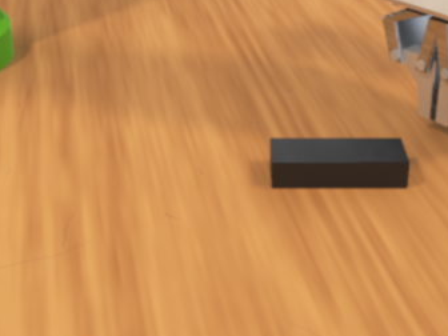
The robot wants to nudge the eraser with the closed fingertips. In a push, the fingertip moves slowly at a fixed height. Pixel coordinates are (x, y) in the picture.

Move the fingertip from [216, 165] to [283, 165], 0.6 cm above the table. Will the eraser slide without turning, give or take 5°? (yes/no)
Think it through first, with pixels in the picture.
In the picture, it goes mostly right.
The center of mass is at [337, 162].
The push's line passes through the center of mass.
Pushing right, through the center of mass, slides it with almost no turn.
Answer: yes
